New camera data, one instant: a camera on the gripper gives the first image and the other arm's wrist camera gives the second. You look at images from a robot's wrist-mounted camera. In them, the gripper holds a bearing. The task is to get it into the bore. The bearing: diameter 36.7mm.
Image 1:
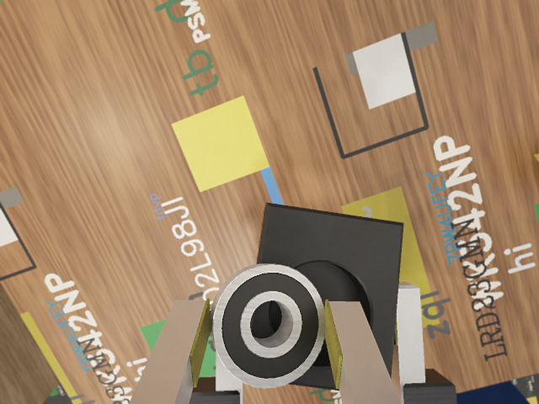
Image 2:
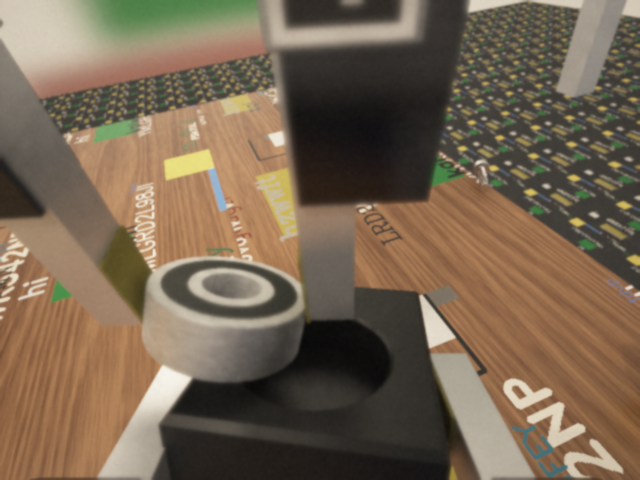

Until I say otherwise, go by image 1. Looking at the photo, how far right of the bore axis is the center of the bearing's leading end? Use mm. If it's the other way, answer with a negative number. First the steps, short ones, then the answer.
Leading end at (262, 317), bore at (321, 313)
Gap along the axis ≈ 4.8 mm
Pushed straight in, it lands at (262, 314)
Its miss has a component of 59.1 px left
Scale that way ≈ 2.72 px/mm
Offset = 59.1 / 2.72 = 21.7 mm
So: -21.7
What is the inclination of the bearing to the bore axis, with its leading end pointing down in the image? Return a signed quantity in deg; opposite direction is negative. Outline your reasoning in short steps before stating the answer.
Leading end at (262, 317)
10 mm back along its center line: (270, 322)
If it were straight, that would be at (263, 324)
The difference has a component of 2.0 px up in the image
At about 3.27 px/mm, that's 2.0 / 3.27 = 0.6 mm
Its back end leans asin(0.6 / 10) = 3° that way, so its leading end points down in the image
So: 3
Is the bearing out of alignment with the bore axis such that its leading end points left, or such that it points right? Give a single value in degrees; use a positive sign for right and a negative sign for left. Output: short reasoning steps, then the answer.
Leading end at (262, 317)
10 mm back along its center line: (270, 322)
If it were straight, that would be at (263, 324)
The difference has a component of 6.3 px right
At about 3.14 px/mm, that's 6.3 / 3.14 = 2.0 mm
Its back end leans asin(2.0 / 10) = 12° that way, so its leading end points left
So: -12
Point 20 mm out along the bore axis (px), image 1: (335, 328)
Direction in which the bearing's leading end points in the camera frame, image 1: [-0.25, 0.19, 0.95]
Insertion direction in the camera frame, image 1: [-0.05, 0.13, 0.99]
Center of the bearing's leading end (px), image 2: (225, 332)
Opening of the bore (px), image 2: (314, 350)
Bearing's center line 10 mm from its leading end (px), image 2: (230, 295)
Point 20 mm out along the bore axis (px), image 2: (314, 276)
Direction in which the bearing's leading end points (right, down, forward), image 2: [-0.21, 0.94, 0.27]
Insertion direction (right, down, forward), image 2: [0.00, 0.94, 0.33]
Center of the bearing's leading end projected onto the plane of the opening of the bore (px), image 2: (226, 348)
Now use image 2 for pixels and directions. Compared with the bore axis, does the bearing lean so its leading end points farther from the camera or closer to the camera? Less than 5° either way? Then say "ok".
ok
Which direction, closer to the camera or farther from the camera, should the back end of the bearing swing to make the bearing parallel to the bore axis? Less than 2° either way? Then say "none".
none
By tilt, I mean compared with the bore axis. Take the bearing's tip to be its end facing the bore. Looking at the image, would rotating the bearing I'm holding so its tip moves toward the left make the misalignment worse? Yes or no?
Yes
